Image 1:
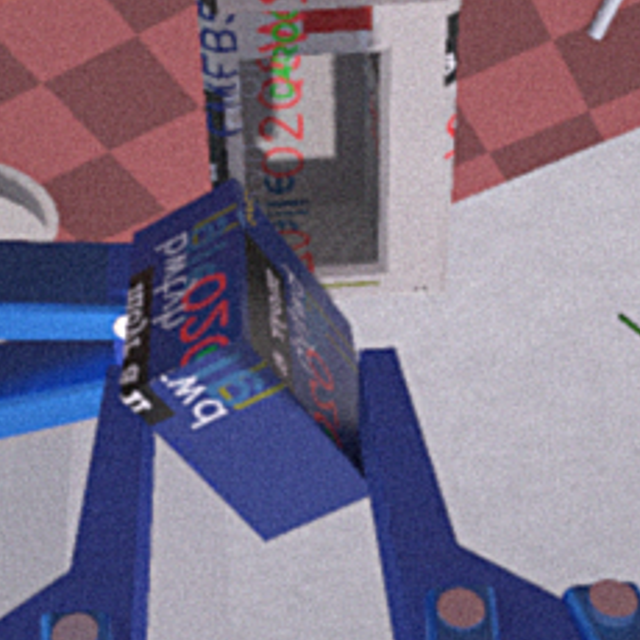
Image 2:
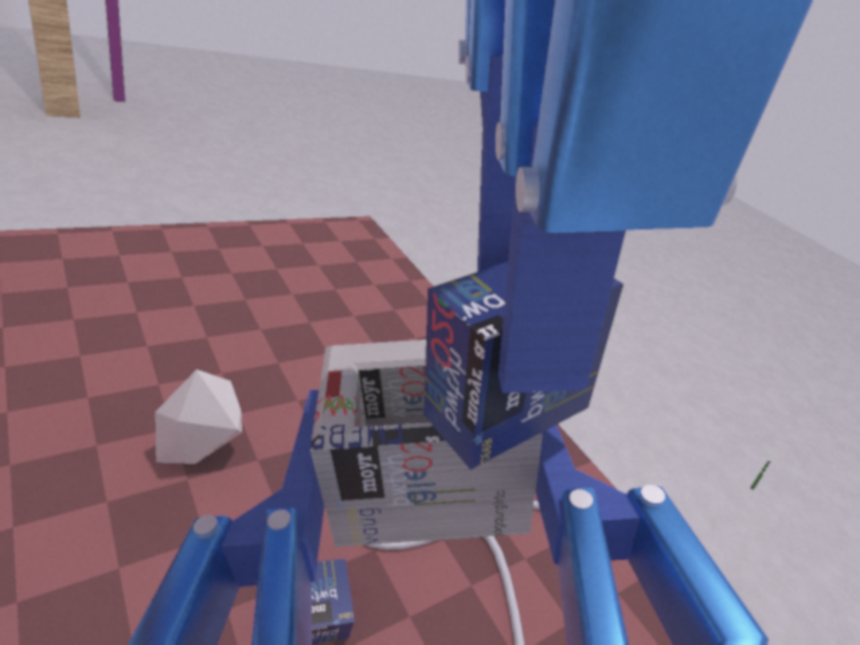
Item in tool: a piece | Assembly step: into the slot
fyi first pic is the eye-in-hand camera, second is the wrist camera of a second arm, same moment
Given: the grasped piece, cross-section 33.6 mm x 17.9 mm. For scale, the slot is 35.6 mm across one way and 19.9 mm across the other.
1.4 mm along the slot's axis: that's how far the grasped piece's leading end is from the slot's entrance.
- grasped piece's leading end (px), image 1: (245, 278)
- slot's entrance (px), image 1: (312, 171)
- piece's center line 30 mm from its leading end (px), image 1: (253, 422)
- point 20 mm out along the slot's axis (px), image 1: (324, 246)
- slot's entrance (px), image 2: (428, 388)
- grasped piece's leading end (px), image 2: (506, 412)
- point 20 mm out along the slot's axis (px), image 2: (424, 323)
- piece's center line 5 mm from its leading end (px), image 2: (509, 396)
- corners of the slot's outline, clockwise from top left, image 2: (357, 365), (495, 357), (507, 413), (353, 423)
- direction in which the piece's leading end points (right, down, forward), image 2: [-0.03, 0.80, 0.60]
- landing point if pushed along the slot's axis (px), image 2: (506, 416)
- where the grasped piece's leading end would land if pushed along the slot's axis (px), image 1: (245, 273)

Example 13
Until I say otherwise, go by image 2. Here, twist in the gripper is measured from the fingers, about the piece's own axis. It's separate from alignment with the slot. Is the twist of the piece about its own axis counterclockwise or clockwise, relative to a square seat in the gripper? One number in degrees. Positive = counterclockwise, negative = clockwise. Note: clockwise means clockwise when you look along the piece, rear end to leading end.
29.7

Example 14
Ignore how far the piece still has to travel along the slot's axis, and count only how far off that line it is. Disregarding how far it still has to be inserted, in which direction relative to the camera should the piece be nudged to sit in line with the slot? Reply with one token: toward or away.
away

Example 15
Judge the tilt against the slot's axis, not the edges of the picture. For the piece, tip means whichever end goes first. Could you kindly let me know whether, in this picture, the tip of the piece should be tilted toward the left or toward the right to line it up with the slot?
The tip should be tilted toward the right.

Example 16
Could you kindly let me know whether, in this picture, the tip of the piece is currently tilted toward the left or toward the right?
The tip is tilted toward the left.

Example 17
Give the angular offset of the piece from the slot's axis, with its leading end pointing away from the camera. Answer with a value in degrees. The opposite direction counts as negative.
-0.6

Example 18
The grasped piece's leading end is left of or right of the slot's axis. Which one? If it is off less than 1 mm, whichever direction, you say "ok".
right

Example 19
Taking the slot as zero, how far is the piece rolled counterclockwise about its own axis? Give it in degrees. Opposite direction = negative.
29.7

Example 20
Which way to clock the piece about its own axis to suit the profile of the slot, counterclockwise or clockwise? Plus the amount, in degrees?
clockwise, 29.7°
